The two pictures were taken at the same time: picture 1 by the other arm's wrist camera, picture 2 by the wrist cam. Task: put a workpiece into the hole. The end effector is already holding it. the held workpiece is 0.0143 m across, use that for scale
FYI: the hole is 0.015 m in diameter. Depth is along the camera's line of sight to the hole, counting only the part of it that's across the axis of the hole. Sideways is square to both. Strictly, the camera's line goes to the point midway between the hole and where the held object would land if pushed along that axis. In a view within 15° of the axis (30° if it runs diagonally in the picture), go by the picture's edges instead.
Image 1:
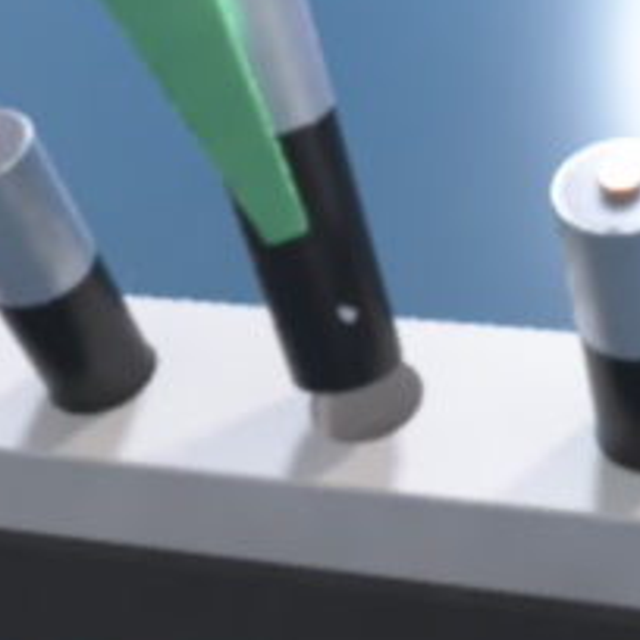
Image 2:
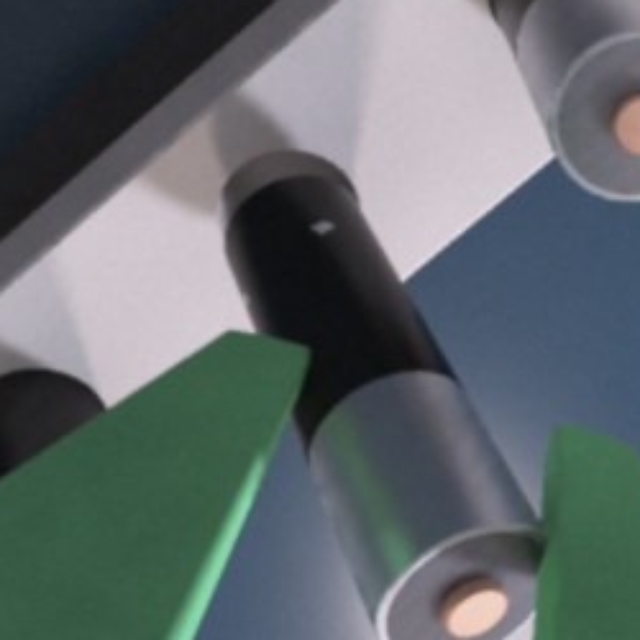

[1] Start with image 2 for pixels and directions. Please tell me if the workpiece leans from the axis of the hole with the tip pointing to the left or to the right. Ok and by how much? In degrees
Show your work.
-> Tip at [293, 233]
50 mm back along its center line: [471, 600]
If it were straight, that would be at [278, 567]
The difference has a component of 199.4 px to the right
At about 14.41 px/mm, that's 199.4 / 14.41 = 13.8 mm
Its back end leans asin(13.8 / 50) = 16° that way, so its tip points to the left
So: left, 16°

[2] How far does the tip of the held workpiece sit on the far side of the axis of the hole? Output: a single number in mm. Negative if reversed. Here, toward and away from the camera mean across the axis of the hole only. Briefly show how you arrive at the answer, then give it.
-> Image 2: tip at [293, 233], hole at [289, 213]
Image 1: tip at [348, 367], hole at [366, 398]
Let g be the gap along the axis, d the offset away from image 2's camera, and s the offset to the right in image 2
s ≈ 0.5 mm
In image 2 it looks 2.0 mm out along the axis: 0.44 g + 0.9 d = 2.0
In image 1 it looks 4.4 mm out along the axis: 0.71 g + 0.12 d + 0.7 s = 4.4
Solving: g = 5.8 mm, d = -0.6 mm
So: -0.6

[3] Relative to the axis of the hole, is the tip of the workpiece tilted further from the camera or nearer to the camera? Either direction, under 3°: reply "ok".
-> nearer
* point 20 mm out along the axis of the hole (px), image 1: [322, 283]
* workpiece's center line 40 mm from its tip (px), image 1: [247, 43]
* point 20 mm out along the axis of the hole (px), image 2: [285, 307]
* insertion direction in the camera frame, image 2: [-0.19, -0.41, 0.89]
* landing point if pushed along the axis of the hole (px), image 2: [294, 208]
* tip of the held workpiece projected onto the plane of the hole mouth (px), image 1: [360, 398]
